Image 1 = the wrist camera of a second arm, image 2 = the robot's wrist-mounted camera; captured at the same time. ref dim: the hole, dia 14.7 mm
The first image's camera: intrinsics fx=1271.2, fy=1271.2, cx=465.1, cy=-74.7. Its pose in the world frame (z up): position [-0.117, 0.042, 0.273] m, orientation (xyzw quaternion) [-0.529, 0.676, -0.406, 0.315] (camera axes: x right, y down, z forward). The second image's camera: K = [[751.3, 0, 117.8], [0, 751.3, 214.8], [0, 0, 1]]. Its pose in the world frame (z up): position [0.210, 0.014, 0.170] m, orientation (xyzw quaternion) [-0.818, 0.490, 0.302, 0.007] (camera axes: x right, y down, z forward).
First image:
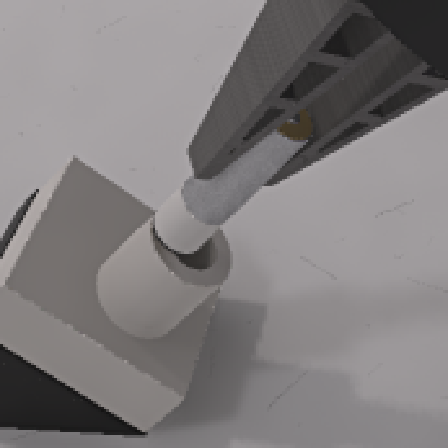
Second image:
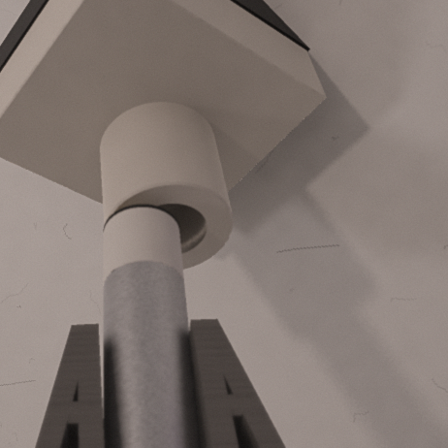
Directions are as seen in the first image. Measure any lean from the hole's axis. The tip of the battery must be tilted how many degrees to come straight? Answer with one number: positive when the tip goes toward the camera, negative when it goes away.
+2°
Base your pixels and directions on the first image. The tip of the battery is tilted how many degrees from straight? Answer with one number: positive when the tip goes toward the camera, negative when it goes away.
-2°
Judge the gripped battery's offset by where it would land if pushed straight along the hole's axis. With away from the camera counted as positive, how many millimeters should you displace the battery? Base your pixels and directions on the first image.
3.1 mm
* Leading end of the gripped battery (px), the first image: [176, 231]
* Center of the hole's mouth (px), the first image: [192, 244]
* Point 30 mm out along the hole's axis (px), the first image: [262, 178]
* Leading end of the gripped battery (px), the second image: [141, 229]
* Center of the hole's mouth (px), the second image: [169, 230]
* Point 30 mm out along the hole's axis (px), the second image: [187, 361]
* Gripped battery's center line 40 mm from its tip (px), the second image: [150, 419]
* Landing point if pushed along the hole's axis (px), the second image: [140, 223]
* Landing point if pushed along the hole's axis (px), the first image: [172, 235]
